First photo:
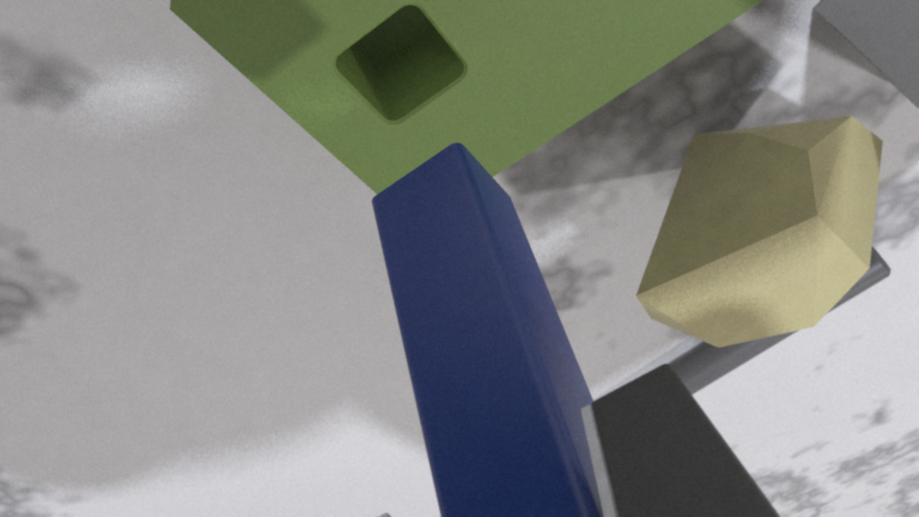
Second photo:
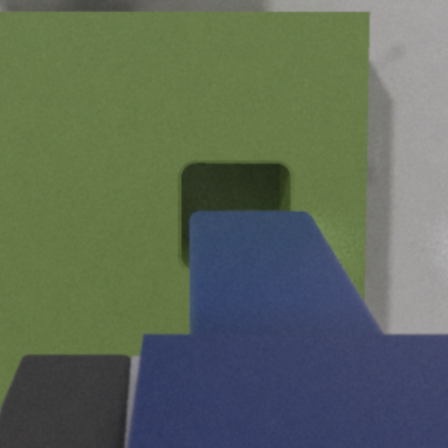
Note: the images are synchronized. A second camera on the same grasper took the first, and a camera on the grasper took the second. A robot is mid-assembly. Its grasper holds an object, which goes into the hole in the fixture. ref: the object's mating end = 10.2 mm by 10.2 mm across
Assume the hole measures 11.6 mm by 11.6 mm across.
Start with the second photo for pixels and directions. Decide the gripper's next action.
It's lined up and straight, so guide it straight in.
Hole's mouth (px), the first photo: (401, 67)
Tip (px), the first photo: (442, 199)
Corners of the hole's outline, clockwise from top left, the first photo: (329, 63), (413, 0), (469, 71), (392, 126)
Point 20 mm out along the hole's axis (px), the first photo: (436, 179)
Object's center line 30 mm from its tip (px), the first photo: (533, 486)
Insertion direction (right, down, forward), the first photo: [-0.22, -0.71, 0.67]
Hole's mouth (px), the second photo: (235, 217)
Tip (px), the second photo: (250, 271)
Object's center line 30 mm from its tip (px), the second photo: (286, 416)
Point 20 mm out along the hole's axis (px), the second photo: (247, 265)
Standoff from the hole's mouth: 22.7 mm
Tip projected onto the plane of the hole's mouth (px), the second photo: (237, 215)
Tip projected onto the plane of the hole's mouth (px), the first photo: (402, 69)
